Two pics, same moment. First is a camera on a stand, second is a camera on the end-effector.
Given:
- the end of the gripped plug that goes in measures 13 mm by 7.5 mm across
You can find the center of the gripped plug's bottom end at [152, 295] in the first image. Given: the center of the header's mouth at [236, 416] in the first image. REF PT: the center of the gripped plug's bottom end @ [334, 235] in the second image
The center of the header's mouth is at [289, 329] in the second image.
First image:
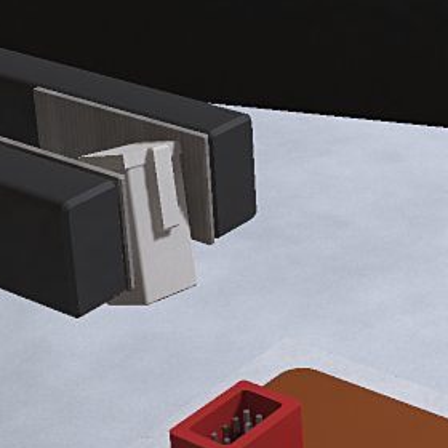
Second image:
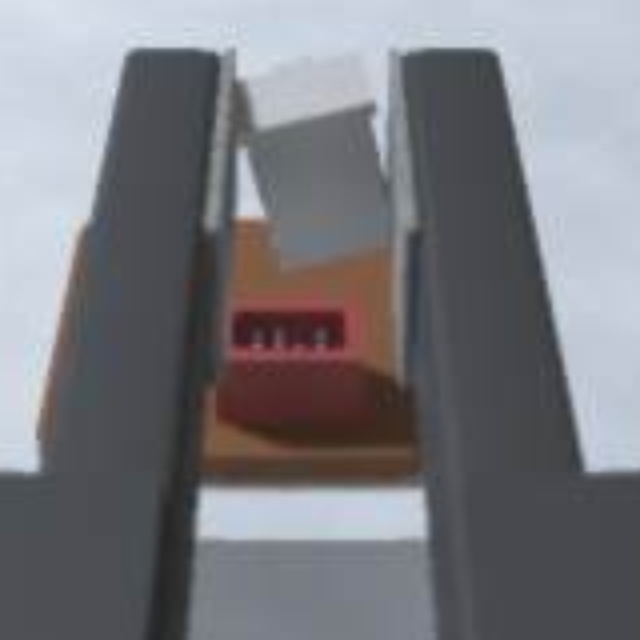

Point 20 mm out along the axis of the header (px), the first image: [228, 300]
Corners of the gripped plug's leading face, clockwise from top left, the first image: [104, 306], [158, 285], [199, 284], [146, 306]
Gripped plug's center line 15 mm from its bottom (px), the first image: [138, 194]
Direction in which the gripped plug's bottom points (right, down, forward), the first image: [0.12, 0.98, 0.14]
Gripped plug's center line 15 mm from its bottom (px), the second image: [309, 139]
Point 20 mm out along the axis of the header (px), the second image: [288, 188]
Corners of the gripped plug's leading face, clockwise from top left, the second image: [271, 225], [386, 196], [399, 244], [281, 274]
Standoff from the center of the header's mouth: 20 mm
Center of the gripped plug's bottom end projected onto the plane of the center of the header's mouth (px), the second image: [333, 380]
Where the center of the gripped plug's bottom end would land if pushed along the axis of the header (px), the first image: [163, 412]
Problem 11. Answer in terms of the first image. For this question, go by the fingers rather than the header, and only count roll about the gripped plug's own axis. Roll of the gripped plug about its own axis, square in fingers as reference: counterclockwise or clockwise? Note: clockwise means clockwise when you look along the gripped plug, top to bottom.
Counterclockwise
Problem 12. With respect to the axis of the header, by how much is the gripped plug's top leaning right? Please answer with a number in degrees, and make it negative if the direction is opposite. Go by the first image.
-3
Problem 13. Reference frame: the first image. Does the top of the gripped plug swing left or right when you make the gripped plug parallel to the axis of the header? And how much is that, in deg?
3° right
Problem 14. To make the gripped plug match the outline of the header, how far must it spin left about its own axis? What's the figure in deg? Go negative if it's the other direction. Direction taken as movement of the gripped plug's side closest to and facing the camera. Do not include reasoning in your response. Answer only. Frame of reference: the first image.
+8
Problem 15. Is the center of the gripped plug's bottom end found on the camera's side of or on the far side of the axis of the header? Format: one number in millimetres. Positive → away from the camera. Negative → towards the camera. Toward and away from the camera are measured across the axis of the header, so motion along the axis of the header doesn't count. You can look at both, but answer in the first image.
+3
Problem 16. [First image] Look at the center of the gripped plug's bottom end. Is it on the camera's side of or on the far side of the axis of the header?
Far side
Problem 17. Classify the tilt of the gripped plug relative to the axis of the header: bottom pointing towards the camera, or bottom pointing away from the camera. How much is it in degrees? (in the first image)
17° towards
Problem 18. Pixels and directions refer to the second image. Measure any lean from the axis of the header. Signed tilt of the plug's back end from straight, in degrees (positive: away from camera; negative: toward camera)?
-15°
